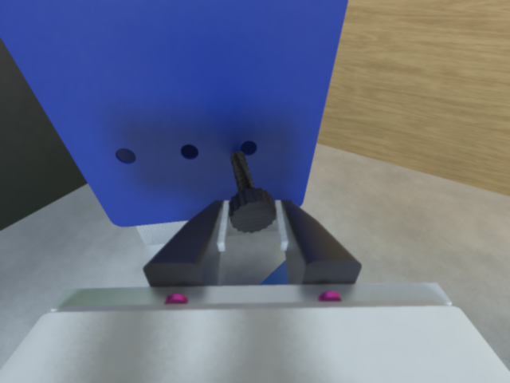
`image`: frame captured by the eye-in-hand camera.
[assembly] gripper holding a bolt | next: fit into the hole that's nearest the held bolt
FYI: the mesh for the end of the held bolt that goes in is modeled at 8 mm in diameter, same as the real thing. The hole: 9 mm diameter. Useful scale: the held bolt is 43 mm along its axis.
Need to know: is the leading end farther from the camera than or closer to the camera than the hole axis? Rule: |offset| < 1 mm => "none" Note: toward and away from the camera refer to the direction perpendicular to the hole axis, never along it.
farther

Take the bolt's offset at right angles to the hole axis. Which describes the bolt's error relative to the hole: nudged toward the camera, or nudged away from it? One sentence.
It's nudged away from the camera.

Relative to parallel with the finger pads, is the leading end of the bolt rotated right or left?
left

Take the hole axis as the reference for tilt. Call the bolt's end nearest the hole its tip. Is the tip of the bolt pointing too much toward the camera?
Yes

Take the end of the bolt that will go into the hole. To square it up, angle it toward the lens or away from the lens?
Away from the lens
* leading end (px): [237, 157]
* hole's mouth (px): [248, 148]
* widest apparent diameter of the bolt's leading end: 14 px
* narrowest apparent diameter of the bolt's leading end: 12 px
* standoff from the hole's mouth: 2 mm
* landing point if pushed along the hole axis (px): [237, 155]
